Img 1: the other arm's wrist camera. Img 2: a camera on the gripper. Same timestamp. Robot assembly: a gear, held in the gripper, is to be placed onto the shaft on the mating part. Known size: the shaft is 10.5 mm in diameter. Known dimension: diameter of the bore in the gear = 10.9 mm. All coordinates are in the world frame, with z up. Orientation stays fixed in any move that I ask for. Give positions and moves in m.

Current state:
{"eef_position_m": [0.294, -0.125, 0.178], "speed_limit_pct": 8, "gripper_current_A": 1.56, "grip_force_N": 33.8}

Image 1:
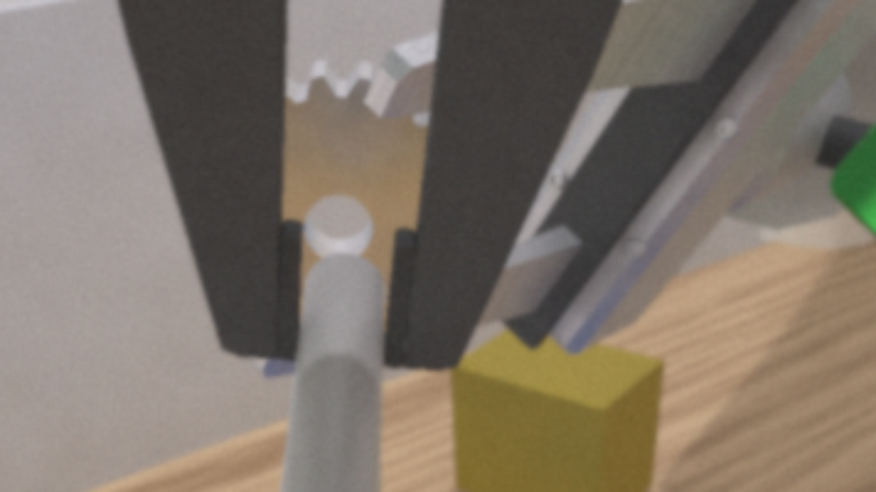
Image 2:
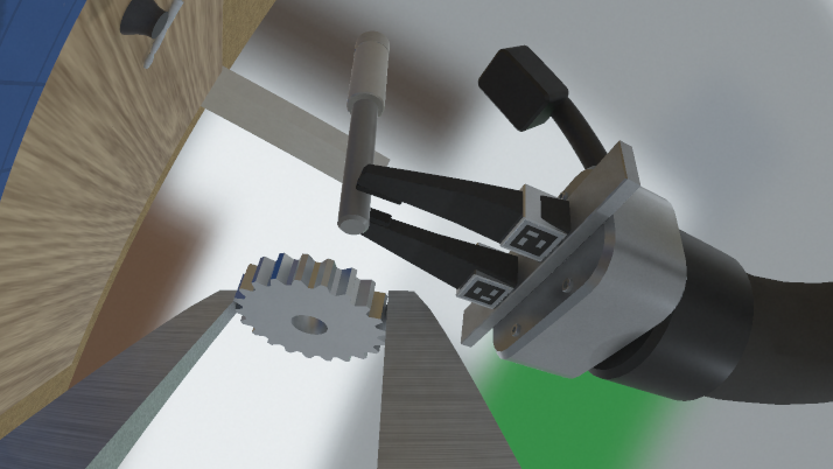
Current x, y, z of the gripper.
[0.294, -0.125, 0.178]
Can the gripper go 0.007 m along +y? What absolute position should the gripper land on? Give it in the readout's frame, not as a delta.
[0.294, -0.118, 0.178]
